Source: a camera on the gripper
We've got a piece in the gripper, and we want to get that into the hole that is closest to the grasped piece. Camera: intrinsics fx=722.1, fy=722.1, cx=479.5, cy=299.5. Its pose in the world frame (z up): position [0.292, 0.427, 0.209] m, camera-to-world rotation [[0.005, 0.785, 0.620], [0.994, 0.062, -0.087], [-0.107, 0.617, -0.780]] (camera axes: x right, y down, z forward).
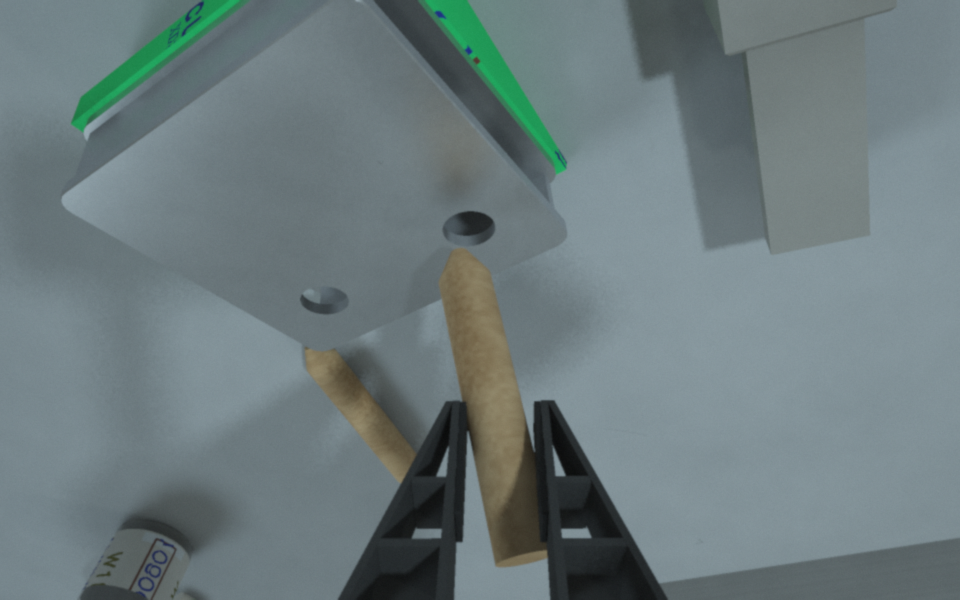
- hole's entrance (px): (469, 229)
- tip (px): (458, 252)
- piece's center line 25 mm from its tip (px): (477, 334)
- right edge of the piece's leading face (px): (467, 251)
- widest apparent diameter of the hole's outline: 53 px
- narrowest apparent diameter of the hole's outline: 35 px
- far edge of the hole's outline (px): (470, 246)
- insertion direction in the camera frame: [-0.08, -0.81, 0.58]
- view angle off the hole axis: 49°
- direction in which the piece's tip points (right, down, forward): [-0.20, -0.86, 0.48]

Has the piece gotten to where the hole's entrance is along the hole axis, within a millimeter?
no
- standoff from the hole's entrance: 1.03 cm
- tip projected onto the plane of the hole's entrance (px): (456, 223)
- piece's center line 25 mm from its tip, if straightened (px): (464, 330)
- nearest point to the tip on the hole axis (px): (471, 258)

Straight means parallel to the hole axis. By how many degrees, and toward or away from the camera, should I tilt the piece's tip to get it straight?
7 degrees, away from the camera.

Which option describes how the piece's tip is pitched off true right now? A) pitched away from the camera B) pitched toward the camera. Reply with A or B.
B

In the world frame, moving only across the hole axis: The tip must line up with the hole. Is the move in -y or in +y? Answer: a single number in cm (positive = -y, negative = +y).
-0.33

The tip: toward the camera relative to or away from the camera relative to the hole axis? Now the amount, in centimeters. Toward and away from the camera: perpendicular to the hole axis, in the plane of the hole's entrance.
0.27 cm toward

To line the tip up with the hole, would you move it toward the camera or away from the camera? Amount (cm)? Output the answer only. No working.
0.27 cm away

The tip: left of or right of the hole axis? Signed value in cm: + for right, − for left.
-0.33

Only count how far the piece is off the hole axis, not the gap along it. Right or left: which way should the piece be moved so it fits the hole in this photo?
right

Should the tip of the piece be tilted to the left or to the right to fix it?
The tip should be tilted to the right.

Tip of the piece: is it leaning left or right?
Left.

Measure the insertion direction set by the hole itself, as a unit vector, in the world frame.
[-0.28, -0.18, -0.94]

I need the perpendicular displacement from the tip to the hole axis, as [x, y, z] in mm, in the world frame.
[2.4, 3.3, -1.3]

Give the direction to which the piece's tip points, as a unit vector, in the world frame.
[-0.38, -0.29, -0.88]
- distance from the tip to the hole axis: 0.43 cm
